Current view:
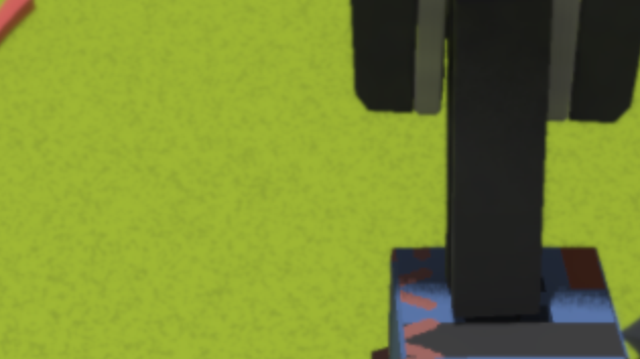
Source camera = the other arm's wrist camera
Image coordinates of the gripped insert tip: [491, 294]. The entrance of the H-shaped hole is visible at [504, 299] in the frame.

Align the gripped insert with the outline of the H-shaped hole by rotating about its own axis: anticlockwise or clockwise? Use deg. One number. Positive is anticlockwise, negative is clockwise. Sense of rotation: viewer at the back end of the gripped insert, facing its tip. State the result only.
-1
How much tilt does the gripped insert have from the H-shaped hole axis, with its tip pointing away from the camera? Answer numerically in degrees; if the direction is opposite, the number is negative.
-2
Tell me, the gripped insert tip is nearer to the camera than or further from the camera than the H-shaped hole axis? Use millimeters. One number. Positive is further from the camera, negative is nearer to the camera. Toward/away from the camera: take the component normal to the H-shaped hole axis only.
-0.7
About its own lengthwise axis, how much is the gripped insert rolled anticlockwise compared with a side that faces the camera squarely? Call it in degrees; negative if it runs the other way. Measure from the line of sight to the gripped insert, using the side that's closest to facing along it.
7
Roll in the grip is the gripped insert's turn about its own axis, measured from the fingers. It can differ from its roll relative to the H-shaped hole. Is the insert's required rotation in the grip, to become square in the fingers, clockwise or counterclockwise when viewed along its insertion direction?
Clockwise
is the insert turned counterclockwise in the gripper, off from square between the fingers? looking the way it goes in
yes
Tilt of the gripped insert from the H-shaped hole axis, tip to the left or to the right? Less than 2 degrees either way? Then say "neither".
right
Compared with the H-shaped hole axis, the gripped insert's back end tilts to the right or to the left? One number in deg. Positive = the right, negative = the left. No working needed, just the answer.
-3
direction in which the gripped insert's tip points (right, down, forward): [0.05, 0.83, 0.56]
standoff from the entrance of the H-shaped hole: 0.9 mm
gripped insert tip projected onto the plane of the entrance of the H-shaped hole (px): [490, 302]
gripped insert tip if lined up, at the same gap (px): [505, 290]
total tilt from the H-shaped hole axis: 3 degrees
